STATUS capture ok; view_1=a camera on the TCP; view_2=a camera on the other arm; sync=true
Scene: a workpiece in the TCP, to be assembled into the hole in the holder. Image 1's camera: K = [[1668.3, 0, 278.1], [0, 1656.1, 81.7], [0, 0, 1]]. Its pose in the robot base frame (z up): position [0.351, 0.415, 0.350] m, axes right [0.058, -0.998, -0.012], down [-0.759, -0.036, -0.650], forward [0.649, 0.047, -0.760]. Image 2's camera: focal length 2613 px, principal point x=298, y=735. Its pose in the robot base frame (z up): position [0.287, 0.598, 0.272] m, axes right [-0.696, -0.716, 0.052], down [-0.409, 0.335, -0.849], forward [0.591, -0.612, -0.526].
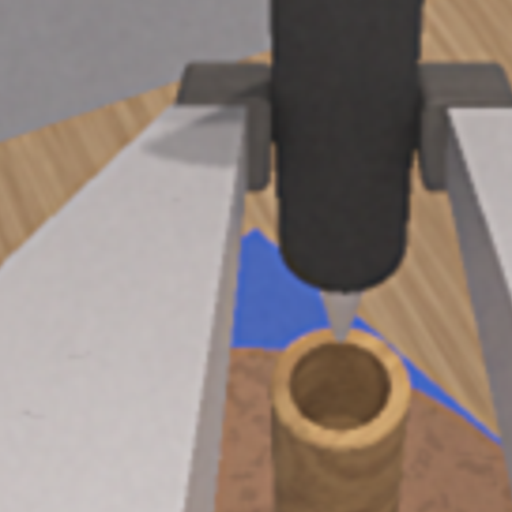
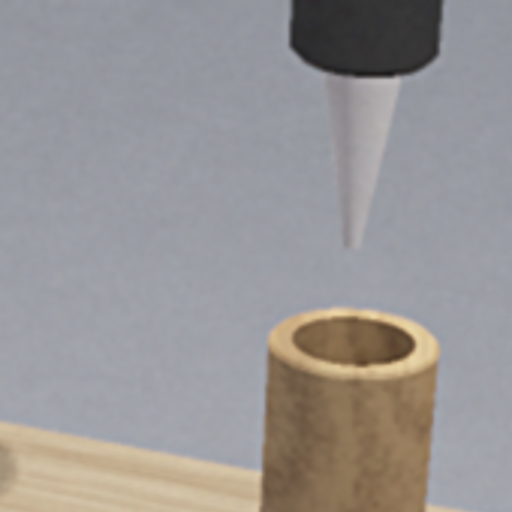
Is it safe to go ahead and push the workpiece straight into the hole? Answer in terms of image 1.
Yes. It's lined up and straight, so push it straight in.

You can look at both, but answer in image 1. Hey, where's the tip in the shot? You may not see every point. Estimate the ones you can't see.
x=340, y=335

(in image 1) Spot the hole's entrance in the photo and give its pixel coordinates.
x=340, y=385

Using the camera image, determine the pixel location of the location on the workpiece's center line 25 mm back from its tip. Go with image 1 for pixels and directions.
x=342, y=216

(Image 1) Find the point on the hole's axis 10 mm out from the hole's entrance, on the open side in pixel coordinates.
x=341, y=343

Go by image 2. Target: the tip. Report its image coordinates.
x=351, y=246

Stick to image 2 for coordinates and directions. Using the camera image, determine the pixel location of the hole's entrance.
x=354, y=341

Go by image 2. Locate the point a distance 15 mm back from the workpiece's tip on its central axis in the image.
x=360, y=102

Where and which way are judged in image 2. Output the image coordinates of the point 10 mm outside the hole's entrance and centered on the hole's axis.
x=360, y=249

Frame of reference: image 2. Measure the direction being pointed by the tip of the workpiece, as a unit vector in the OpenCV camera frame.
[-0.05, 0.85, 0.53]

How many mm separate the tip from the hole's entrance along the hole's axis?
10 mm

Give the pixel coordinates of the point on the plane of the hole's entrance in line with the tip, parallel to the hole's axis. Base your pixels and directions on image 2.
x=345, y=337

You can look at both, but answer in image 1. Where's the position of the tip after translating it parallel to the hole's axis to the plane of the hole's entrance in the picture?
x=339, y=377

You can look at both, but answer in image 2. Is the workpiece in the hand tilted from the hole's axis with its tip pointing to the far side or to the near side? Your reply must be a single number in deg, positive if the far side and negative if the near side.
0.4
